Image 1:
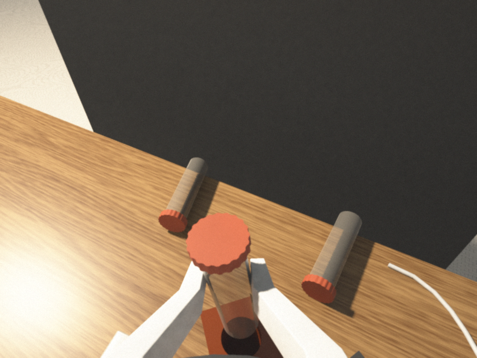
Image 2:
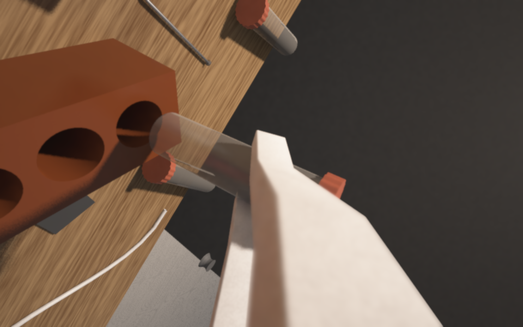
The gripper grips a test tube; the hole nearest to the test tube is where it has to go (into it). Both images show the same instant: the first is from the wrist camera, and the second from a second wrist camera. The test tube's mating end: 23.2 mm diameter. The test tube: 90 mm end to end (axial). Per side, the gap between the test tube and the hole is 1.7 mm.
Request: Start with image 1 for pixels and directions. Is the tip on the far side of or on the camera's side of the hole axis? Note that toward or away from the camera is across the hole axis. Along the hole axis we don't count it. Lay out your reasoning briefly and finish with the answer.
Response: Image 1: tip at (240, 320), hole at (241, 337)
Image 2: tip at (166, 133), hole at (141, 124)
Let g be the gap along the axis, d the offset away from image 1's camera, and s the offset to the right in image 1
s ≈ 0.1 mm
In image 1 it looks 9.8 mm out along the axis: 0.31 g + 0.95 d = 9.8
In image 2 it looks 12.1 mm out along the axis: 0.7 g + 0.56 d + 0.45 s = 12.1
Solving: g = 12.1 mm, d = 6.4 mm
=> far side
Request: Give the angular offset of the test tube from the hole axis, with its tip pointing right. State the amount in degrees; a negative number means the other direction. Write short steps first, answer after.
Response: Tip at (240, 320)
50 mm back along its center line: (230, 282)
If it were straight, that would be at (240, 283)
The difference has a component of 9.9 px left
At about 1.88 px/mm, that's 9.9 / 1.88 = 5.3 mm
Its back end leans asin(5.3 / 50) = 6° that way, so its tip points right
=> 6
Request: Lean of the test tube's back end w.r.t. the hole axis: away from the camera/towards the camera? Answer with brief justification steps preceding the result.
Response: Tip at (240, 320)
50 mm back along its center line: (230, 282)
If it were straight, that would be at (240, 283)
The difference has a component of 2.4 px away from the camera
At about 1.77 px/mm, that's 2.4 / 1.77 = 1.4 mm
Its back end leans asin(1.4 / 50) = 2° that way, so its tip points towards the camera
=> away
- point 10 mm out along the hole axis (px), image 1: (241, 331)
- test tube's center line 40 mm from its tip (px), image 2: (227, 163)
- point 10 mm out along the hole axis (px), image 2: (153, 133)
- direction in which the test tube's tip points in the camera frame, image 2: [-0.84, -0.39, 0.38]
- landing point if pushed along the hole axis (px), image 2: (151, 123)
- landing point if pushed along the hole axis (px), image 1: (241, 327)
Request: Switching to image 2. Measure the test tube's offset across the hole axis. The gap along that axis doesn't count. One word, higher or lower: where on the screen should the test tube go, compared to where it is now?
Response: lower
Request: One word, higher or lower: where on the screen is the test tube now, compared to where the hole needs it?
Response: higher
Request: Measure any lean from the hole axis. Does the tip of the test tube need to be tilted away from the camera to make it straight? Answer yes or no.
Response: no
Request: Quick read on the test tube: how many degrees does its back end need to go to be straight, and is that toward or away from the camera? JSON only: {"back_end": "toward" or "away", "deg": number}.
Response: {"back_end": "away", "deg": 2}
